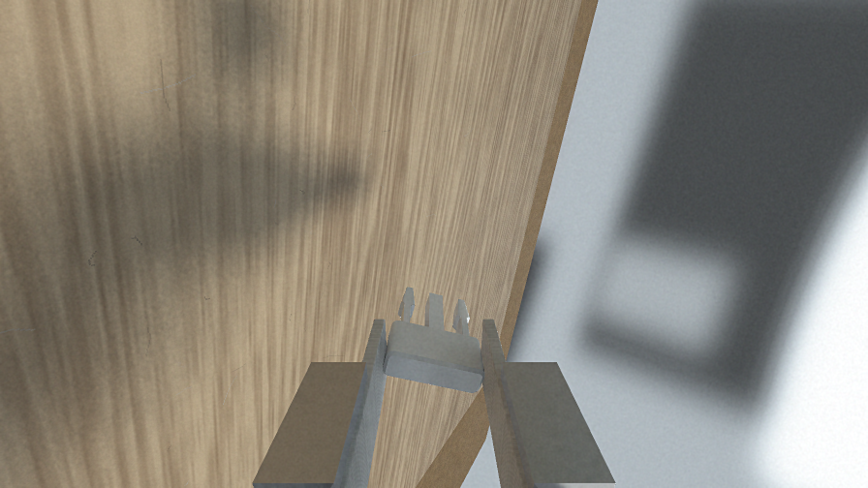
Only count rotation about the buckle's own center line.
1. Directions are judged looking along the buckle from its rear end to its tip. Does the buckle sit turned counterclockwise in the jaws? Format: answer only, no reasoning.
No
